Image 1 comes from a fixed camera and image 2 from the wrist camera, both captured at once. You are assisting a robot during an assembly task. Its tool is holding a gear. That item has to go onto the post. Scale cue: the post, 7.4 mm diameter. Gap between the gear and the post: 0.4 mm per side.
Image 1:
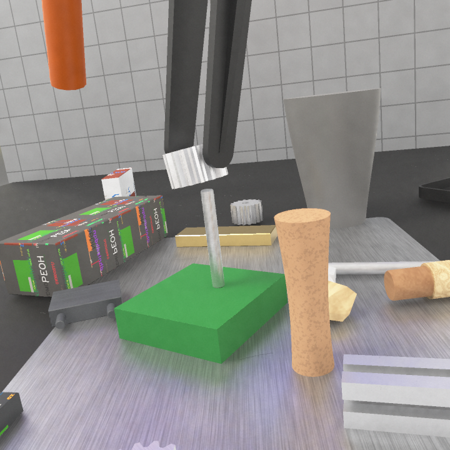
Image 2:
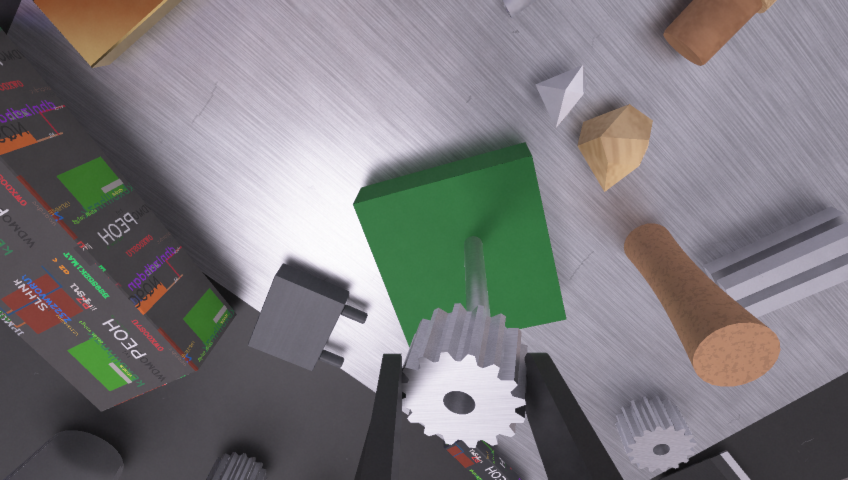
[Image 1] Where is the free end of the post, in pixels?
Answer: (206, 189)
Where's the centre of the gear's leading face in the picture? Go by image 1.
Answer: (200, 181)
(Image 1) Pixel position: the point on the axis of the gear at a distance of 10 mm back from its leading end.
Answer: (195, 164)
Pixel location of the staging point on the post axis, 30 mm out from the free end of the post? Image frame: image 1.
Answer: (200, 136)
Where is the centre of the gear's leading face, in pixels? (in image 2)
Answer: (469, 350)
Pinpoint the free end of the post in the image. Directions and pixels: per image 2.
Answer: (479, 334)
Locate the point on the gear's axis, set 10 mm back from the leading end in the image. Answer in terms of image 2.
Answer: (464, 375)
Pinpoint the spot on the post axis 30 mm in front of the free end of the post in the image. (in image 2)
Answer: (485, 413)
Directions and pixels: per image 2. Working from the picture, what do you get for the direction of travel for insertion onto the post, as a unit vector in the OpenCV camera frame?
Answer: [0.06, -0.45, 0.89]
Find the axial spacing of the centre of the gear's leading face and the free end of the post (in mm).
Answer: 5
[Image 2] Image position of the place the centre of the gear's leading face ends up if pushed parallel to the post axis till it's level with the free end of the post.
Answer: (469, 339)
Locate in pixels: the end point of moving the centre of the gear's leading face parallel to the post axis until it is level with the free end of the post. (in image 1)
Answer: (201, 190)
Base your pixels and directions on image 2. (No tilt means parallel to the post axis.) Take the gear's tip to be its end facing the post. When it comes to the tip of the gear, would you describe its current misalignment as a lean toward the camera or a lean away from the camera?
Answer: Toward
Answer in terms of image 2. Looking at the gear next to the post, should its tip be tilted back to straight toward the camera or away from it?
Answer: Its tip should be tilted back away from the camera.
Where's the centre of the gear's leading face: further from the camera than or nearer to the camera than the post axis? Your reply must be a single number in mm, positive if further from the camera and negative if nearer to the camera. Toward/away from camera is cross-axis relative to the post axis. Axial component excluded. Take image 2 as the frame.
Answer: 1
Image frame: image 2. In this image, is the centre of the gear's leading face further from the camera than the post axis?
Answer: yes
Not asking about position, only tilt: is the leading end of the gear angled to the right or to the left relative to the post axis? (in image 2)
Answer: right
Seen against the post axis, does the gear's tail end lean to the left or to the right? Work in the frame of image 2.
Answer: left
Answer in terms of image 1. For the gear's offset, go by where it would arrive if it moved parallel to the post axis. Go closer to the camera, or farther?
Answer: Closer.
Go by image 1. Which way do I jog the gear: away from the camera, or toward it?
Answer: toward
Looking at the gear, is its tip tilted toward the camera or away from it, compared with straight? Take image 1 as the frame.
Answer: toward
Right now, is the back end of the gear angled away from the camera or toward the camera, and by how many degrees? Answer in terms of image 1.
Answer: Away from the camera, 6 degrees
